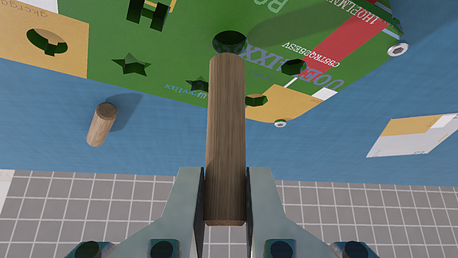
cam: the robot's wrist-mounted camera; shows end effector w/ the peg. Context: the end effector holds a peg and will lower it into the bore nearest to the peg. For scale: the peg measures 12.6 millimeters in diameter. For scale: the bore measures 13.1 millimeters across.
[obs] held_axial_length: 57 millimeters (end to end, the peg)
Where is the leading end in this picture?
(227, 60)
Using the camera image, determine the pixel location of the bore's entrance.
(230, 43)
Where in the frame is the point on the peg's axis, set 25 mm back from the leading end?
(226, 124)
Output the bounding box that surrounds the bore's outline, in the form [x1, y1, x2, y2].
[212, 30, 248, 55]
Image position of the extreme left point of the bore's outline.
(212, 43)
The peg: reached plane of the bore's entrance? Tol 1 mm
no
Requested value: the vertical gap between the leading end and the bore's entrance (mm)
6.0
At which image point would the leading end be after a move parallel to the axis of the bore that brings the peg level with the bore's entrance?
(227, 47)
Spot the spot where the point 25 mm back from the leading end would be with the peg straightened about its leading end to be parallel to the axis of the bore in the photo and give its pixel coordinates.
(226, 122)
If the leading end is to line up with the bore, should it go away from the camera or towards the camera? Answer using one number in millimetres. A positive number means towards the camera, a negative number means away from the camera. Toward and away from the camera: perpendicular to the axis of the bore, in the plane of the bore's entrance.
1.9
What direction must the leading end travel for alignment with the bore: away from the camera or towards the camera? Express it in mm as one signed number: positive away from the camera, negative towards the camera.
-1.9
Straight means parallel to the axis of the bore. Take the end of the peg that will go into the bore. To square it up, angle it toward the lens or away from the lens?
Away from the lens
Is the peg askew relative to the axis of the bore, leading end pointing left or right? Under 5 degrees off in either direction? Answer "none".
none
